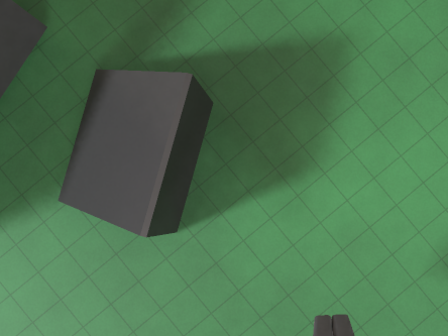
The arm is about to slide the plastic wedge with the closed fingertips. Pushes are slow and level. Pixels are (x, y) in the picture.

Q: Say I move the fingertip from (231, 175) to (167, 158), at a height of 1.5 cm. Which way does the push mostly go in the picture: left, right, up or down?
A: left

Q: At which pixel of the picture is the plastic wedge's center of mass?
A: (143, 151)

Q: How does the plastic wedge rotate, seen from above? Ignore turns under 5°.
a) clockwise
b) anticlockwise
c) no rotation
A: c
